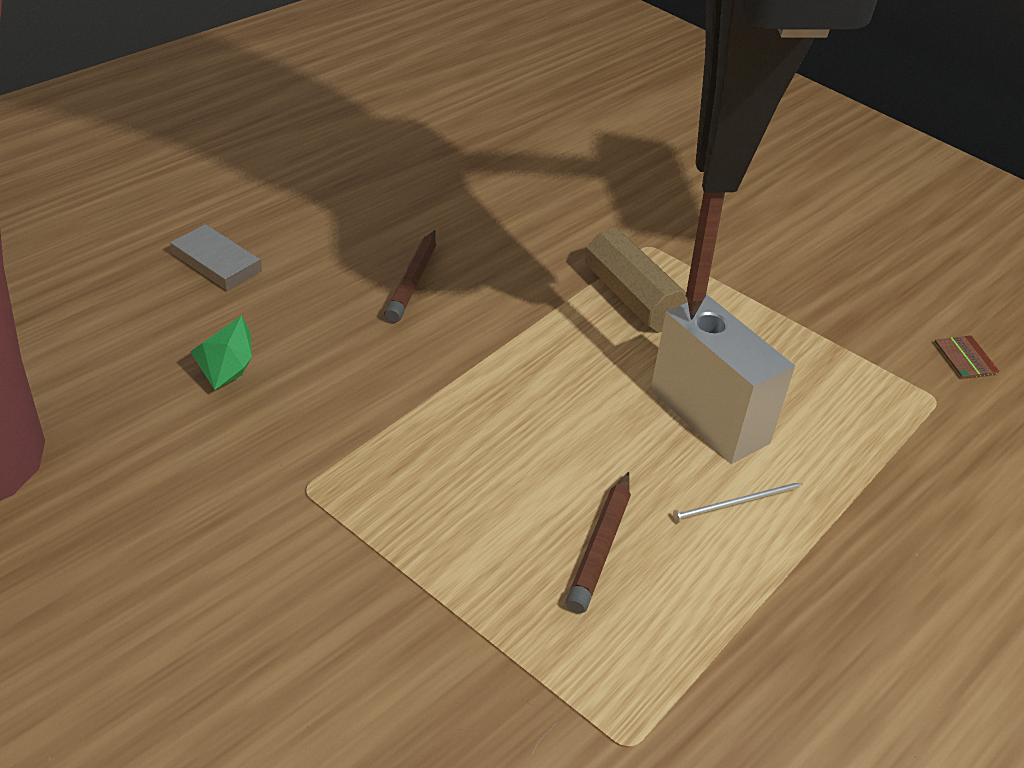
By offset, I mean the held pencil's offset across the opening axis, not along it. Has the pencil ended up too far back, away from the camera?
No

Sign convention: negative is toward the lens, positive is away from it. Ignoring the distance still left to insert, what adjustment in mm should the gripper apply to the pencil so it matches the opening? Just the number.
3.6

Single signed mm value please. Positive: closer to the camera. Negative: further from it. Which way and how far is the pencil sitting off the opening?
3.6

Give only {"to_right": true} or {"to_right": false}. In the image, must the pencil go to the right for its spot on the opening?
{"to_right": true}

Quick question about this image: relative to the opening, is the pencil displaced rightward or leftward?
It's displaced leftward.

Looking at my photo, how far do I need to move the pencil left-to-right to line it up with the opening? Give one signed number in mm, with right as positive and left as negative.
+10.1 mm

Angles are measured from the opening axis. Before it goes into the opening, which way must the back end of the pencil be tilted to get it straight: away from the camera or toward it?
The back end must be tilted 7° toward the camera.

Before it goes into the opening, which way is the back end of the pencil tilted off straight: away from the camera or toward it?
The back end is tilted 7° away from the camera.

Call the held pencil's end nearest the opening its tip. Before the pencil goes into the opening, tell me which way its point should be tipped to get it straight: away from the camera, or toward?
Away

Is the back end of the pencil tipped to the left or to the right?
left

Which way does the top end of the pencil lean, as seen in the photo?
Left
